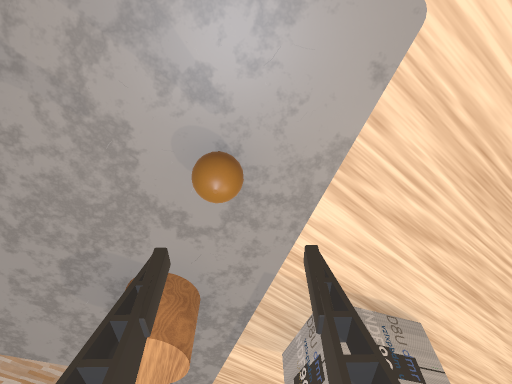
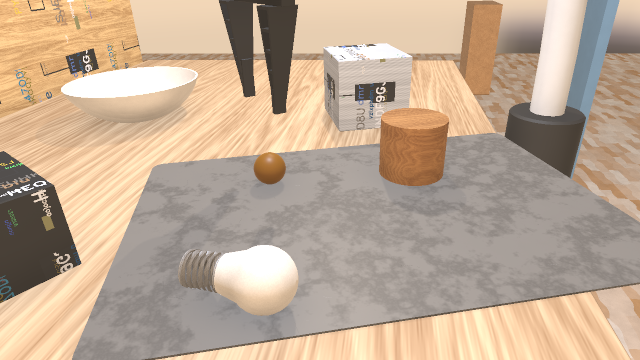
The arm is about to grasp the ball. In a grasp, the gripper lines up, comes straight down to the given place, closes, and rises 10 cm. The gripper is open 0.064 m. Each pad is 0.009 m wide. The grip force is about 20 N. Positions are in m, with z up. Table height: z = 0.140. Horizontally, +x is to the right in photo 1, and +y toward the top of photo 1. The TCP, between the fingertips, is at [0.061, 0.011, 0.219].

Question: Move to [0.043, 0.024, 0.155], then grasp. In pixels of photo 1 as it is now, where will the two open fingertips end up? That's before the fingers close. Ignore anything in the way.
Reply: [159, 166] and [263, 164]

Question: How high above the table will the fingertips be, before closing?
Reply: 0.015 m

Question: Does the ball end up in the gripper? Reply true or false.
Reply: true

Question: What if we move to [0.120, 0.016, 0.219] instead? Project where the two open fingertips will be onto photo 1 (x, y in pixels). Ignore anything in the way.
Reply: [293, 246] and [430, 243]

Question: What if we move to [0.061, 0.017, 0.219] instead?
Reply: [167, 245] and [305, 242]

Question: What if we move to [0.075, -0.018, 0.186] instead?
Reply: [210, 250] and [315, 249]

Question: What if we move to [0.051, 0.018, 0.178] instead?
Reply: [164, 195] and [277, 193]

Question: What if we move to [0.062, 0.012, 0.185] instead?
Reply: [184, 210] and [298, 208]

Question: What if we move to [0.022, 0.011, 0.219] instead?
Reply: [86, 256] and [221, 254]

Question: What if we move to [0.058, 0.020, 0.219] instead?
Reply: [159, 241] and [298, 238]
